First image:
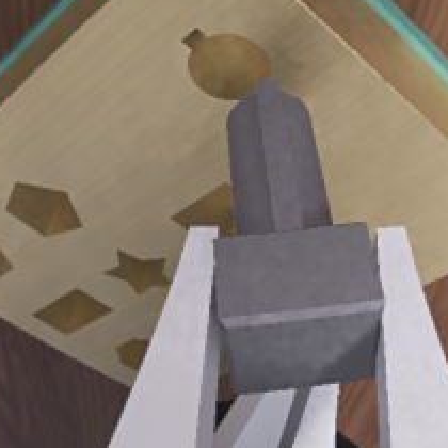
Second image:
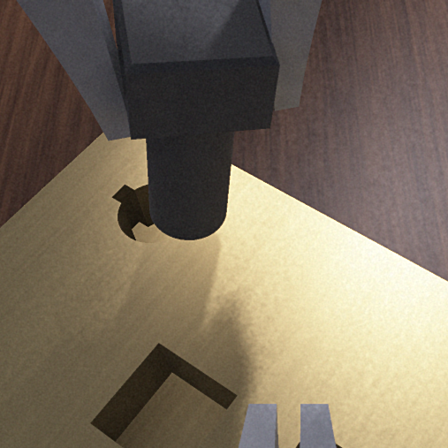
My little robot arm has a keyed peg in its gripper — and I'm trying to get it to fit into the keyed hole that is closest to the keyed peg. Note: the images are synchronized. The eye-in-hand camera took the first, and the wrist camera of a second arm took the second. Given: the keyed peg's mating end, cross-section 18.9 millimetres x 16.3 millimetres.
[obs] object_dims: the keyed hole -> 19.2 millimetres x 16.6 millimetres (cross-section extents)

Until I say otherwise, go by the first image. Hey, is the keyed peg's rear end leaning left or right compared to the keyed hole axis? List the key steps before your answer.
Leading end at (268, 123)
50 mm back along its center line: (303, 350)
If it were straight, that would be at (246, 350)
The difference has a component of 56.4 px right
At about 6.82 px/mm, that's 56.4 / 6.82 = 8.3 mm
Its rear end leans asin(8.3 / 50) = 10° that way, so its leading end points left
Answer: right
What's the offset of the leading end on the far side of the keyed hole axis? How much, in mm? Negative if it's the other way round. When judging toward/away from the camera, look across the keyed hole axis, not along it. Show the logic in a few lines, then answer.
The first image: leading end at (268, 123), keyed hole at (229, 68)
The second image: leading end at (188, 208), keyed hole at (154, 212)
Let g be the gap along the axis, d the offset away from the first image's camera, and s the offset to the right in the first image
s ≈ 9.0 mm
In the first image it looks 9.1 mm out along the axis: 0.62 g + 0.78 d - 0.04 s = 9.1
In the second image it looks -1.5 mm out along the axis: 0.6 g - 0.76 d - 0.23 s = -1.5
Solving: g = 8.1 mm, d = 5.7 mm
Answer: 5.7
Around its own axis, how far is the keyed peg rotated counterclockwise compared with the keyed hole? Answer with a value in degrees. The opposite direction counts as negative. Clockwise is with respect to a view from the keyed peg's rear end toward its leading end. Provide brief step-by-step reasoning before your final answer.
Across its leading end, its midline runs from (226, 127) to (310, 119)
Matched to the keyed hole, that would run from (239, 146) to (299, 99)
So it's rolled about 42° clockwise
Answer: -42
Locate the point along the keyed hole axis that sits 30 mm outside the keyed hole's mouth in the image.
(209, 179)
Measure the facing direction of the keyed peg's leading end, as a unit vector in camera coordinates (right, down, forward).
[-0.15, -0.61, 0.78]
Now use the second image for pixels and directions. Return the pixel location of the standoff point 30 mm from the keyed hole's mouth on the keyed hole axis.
(123, 122)
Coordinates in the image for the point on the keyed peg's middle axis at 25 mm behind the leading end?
(190, 128)
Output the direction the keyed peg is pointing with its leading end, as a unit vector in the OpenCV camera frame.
[-0.15, 0.56, 0.82]
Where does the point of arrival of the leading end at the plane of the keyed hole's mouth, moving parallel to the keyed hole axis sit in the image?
(194, 229)
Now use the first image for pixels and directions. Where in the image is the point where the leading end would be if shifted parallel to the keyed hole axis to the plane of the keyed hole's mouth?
(271, 96)
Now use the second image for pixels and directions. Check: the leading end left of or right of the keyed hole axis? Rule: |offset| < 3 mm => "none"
right
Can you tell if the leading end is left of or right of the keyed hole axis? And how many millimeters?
7.3 mm right
